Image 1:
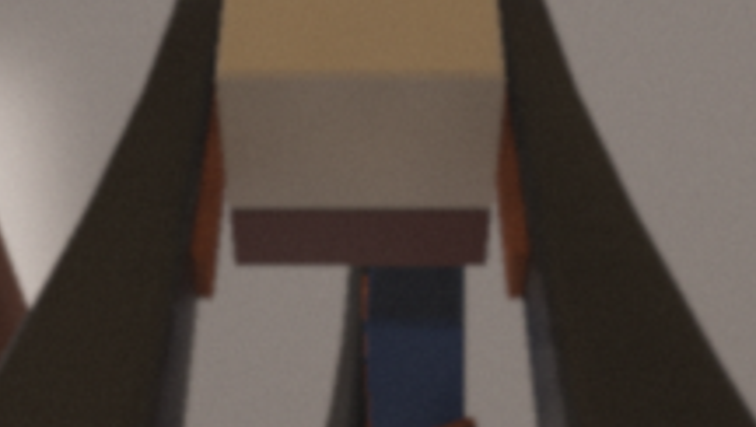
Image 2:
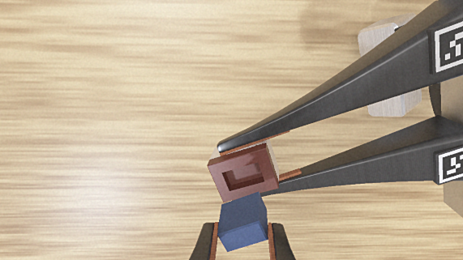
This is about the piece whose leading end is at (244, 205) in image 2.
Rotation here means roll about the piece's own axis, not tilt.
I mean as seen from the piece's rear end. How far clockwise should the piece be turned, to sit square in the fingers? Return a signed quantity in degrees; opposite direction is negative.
24

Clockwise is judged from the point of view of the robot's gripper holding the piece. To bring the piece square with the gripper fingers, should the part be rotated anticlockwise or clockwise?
clockwise
